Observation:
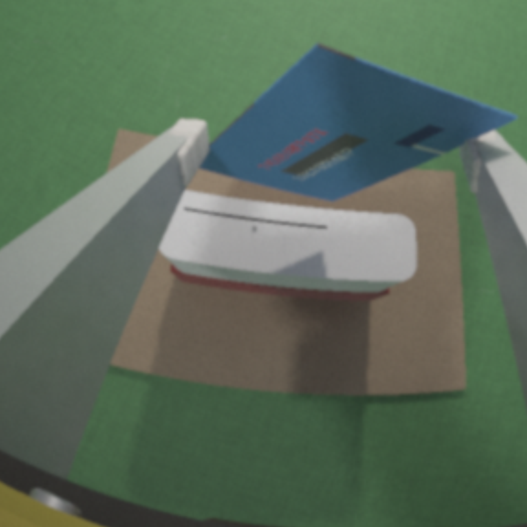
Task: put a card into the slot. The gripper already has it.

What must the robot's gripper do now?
Tilt the card's top 21.8° left and 2.1° to the far side, pivoting on its leading end. Shift the card 2.1 mm left and 7.3 mm to the near side. Then guide it straight in.
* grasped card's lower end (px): (264, 185)
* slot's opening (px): (255, 219)
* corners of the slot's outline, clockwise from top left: (186, 207), (325, 225), (325, 229), (186, 210)
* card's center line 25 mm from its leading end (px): (297, 166)

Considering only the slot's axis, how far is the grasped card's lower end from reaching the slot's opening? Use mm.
Hard to tell when looking along the axis: roughly 15 to 35 mm. A side view would help.
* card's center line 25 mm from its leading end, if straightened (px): (266, 159)
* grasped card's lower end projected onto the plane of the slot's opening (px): (262, 202)
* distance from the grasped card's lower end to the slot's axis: 7.6 mm
